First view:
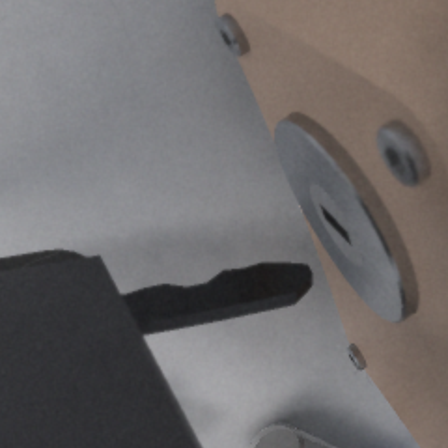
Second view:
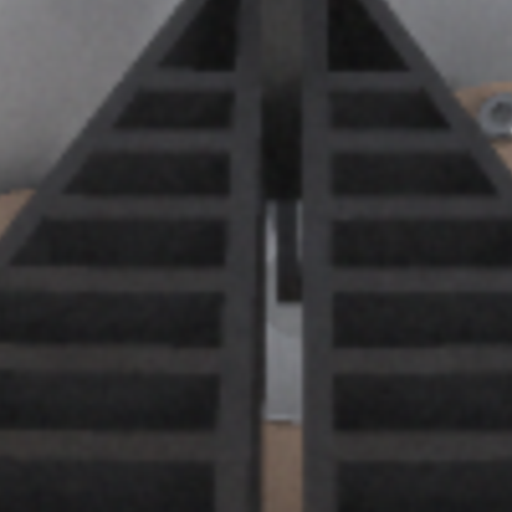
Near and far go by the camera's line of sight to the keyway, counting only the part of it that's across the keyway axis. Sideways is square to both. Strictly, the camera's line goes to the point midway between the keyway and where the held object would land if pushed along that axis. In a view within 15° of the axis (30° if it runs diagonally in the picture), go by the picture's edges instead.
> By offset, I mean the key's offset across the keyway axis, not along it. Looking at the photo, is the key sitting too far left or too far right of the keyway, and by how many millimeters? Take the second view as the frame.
Too far left, 3 mm

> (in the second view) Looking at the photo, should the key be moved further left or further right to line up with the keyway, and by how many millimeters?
Further right, 3 mm

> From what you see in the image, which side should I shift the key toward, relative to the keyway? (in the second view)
The right

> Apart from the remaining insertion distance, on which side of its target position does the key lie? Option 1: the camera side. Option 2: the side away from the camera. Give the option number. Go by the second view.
1

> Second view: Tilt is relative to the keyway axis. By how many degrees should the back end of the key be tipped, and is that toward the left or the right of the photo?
20.7°, toward the left.

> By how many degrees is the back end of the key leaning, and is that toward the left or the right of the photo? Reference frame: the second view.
20.7°, toward the right.

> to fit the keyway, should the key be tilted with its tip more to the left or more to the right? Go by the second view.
right
